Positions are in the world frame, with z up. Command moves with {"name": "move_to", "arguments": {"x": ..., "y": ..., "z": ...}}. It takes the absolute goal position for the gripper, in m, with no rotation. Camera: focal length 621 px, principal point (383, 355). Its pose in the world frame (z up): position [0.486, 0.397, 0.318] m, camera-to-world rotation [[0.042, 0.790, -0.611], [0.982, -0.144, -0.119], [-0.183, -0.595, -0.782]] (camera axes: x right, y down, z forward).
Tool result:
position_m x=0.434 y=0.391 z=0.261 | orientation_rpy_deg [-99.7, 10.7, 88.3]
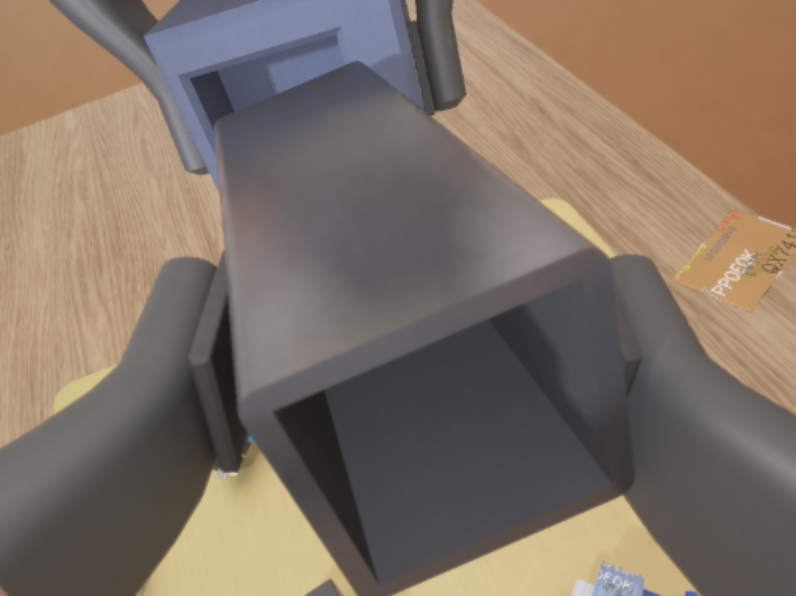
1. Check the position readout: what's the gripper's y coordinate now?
0.391
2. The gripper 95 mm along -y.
{"name": "move_to", "arguments": {"x": 0.434, "y": 0.296, "z": 0.261}}
